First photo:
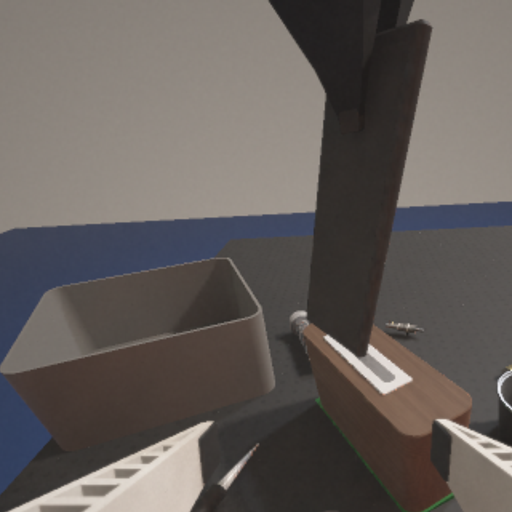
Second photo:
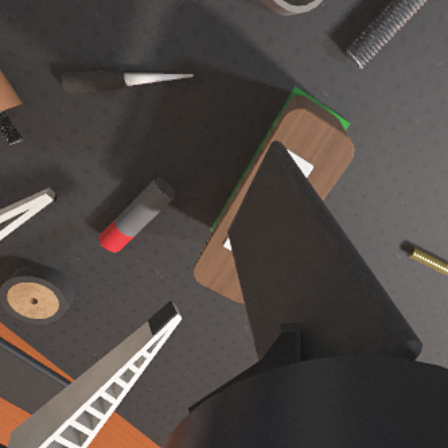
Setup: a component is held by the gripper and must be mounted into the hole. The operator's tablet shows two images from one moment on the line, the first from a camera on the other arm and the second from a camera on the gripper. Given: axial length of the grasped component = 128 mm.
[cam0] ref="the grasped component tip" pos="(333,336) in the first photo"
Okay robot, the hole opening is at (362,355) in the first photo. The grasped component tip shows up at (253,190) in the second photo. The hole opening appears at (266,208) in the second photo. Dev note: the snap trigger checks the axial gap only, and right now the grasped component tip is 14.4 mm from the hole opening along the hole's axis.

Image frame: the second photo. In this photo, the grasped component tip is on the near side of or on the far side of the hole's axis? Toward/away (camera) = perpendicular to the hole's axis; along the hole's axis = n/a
near side

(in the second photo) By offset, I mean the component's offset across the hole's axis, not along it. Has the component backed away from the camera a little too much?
No

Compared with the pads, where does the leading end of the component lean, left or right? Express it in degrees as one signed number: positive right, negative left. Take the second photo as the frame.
-16

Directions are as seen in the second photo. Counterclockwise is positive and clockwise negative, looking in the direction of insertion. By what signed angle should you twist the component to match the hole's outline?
-5°

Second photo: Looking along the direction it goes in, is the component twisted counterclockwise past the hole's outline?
Yes.

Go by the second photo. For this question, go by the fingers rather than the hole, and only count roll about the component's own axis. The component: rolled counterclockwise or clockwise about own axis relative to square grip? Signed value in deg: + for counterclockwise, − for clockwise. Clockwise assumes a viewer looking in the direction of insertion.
-30

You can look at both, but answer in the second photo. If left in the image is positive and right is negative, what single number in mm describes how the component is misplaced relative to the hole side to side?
+9 mm

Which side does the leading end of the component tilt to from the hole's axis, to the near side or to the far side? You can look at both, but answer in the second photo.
near side

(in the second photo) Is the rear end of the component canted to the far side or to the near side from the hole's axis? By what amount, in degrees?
4 degrees to the far side

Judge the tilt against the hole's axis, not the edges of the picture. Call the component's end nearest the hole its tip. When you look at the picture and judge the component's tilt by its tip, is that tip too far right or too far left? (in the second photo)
The tip is too far left.

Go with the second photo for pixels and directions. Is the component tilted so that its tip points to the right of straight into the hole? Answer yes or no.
no
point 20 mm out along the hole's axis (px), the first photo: (359,327)
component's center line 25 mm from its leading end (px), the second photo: (264,215)
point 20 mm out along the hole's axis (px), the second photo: (262,222)
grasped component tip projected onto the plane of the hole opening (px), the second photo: (257,182)
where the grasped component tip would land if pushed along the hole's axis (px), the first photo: (337,355)

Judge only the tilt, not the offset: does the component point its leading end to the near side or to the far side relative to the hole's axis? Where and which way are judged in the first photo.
near side

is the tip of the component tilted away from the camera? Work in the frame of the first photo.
no
